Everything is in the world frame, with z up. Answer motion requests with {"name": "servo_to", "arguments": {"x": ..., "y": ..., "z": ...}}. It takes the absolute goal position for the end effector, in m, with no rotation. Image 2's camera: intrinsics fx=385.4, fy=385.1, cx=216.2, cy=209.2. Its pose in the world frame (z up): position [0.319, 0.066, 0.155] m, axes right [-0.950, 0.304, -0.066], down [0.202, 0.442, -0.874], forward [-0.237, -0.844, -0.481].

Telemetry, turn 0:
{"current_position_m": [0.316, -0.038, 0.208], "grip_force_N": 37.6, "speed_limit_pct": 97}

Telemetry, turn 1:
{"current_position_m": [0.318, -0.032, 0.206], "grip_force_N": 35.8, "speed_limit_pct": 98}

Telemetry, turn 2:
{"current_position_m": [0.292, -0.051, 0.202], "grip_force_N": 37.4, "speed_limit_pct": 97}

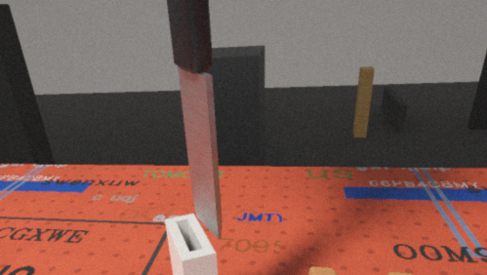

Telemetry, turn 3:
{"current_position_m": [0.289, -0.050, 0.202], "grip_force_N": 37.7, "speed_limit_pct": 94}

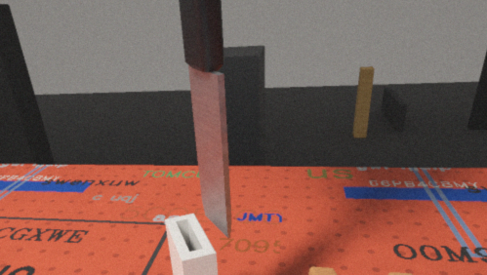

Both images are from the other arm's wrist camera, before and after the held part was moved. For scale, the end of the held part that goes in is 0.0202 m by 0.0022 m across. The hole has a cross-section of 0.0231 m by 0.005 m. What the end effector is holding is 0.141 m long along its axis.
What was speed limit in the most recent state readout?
94%

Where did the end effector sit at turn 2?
[0.292, -0.051, 0.202]
